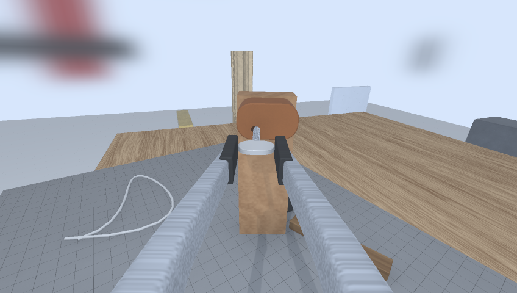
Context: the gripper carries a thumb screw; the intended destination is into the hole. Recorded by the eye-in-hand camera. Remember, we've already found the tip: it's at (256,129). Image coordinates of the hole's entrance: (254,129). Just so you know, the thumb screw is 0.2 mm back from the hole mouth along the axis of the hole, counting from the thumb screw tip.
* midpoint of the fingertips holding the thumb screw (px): (256,146)
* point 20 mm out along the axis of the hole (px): (254,139)
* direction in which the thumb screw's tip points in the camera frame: [0.00, -0.39, 0.92]
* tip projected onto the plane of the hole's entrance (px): (256,129)

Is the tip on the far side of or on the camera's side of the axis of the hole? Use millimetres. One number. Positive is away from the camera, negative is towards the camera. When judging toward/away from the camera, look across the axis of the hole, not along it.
-0.1
